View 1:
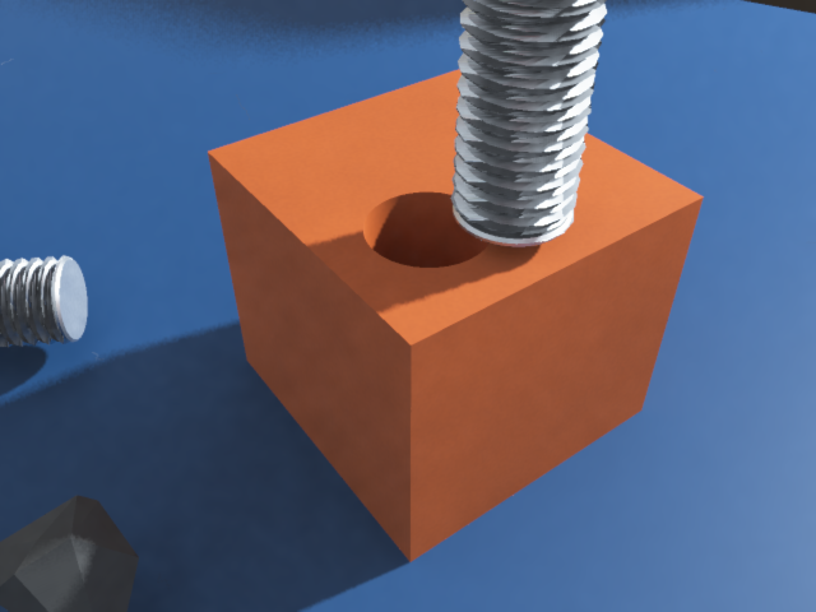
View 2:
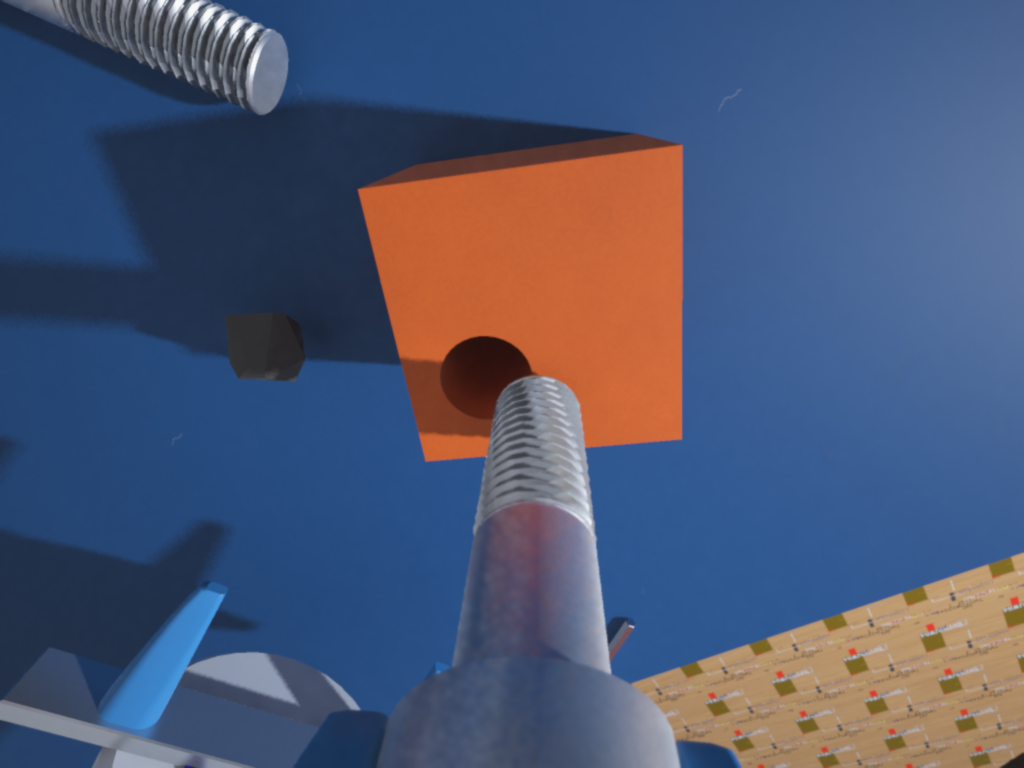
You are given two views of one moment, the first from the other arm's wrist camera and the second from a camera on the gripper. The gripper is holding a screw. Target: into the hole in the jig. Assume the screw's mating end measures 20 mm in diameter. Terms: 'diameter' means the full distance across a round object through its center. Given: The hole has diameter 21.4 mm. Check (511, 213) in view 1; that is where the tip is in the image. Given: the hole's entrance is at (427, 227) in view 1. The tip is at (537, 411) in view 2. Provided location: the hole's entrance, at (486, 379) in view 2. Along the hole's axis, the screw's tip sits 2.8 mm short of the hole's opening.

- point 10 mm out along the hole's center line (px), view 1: (428, 175)
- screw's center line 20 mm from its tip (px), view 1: (523, 99)
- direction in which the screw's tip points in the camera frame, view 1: [0.00, 0.75, 0.66]
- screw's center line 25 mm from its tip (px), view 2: (535, 476)
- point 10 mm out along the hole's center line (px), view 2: (481, 400)
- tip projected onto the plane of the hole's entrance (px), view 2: (537, 405)
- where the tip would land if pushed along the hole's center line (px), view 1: (510, 228)
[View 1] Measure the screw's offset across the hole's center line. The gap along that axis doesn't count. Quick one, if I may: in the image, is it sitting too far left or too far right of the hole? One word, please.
right
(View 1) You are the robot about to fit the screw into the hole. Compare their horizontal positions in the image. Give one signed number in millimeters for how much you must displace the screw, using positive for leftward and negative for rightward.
+13.5 mm
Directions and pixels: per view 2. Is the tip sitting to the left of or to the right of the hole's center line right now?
right
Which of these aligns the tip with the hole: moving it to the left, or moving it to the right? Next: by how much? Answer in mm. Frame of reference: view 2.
12.5 mm left
